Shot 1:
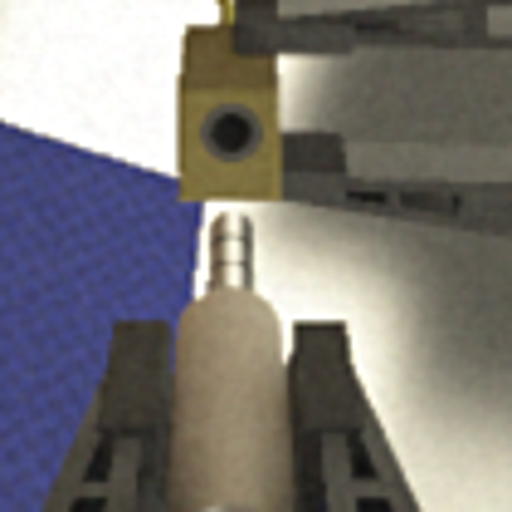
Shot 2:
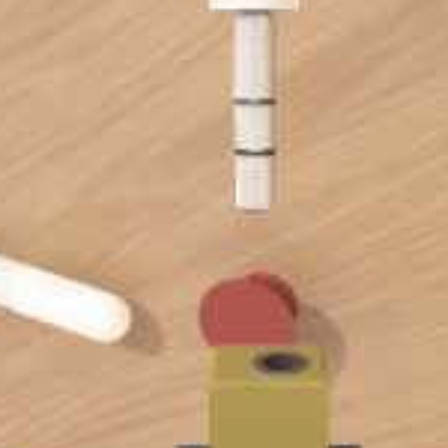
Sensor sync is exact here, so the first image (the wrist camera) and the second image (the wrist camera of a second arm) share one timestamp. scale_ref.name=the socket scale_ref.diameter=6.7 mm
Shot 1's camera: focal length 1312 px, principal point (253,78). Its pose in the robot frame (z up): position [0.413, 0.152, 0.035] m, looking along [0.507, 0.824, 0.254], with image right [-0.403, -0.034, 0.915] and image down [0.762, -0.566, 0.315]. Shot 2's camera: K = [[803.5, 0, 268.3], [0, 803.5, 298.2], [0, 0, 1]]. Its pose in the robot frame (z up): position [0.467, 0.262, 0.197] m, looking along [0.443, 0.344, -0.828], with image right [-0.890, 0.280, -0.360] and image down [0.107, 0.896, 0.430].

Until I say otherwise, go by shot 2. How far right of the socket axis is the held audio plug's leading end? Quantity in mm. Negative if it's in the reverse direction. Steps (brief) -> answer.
Tip at (255,210), socket at (281,362)
Gap along the axis ≈ 26.4 mm
Pushed straight in, it lands at (256,362)
Its miss has a component of 24.8 px left
Scale that way ≈ 5.89 px/mm
Offset = 24.8 / 5.89 = 4.2 mm
Final answer: -4.2
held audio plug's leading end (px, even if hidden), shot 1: (230,228)
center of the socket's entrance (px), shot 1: (231,133)
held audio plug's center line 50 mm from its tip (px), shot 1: (230,431)
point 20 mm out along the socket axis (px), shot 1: (231,182)
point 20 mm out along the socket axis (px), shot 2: (281,249)
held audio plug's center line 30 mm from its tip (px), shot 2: (254,9)
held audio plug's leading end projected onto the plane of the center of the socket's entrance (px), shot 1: (230,158)
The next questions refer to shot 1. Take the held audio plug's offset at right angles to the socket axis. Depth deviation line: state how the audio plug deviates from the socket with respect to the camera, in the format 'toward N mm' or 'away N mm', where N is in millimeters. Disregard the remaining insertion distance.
away 4.2 mm
